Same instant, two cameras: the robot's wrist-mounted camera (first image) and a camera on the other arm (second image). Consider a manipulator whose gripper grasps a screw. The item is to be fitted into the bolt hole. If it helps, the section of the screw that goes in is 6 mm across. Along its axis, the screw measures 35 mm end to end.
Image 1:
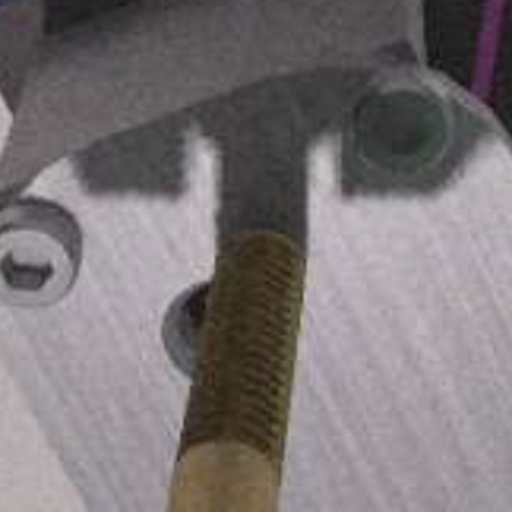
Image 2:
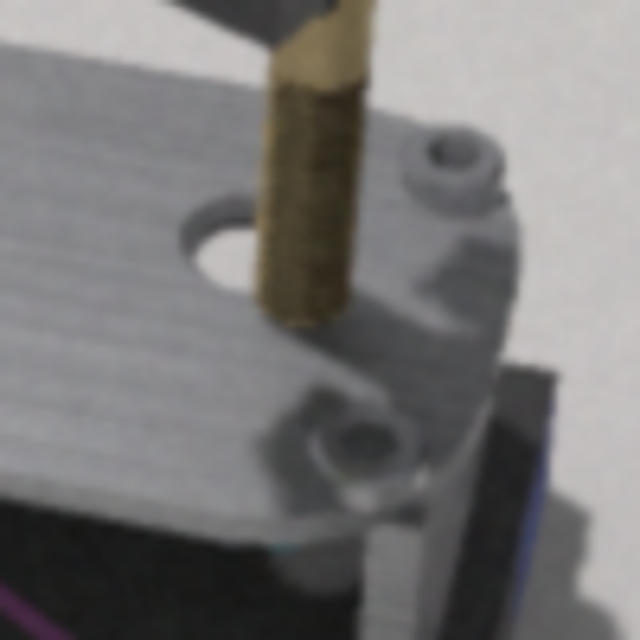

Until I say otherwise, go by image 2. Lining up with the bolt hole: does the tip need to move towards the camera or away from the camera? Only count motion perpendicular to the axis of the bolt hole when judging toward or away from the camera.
Away
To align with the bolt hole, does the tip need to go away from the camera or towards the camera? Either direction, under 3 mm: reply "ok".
Away
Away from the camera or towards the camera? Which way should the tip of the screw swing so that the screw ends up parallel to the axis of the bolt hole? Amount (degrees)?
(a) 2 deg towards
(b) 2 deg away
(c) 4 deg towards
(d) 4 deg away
b
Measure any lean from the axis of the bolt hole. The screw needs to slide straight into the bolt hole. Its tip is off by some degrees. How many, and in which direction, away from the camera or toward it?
2 degrees, toward the camera.
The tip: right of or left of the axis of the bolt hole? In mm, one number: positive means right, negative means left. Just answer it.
3.2
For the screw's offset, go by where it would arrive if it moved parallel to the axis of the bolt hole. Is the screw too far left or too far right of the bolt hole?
right
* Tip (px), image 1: (261, 264)
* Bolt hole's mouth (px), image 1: (227, 334)
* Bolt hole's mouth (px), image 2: (249, 241)
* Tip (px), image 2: (301, 296)
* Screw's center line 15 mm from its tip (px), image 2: (317, 94)
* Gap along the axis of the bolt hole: 0.3 mm
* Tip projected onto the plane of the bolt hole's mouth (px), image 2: (301, 300)
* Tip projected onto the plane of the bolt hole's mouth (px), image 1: (261, 262)
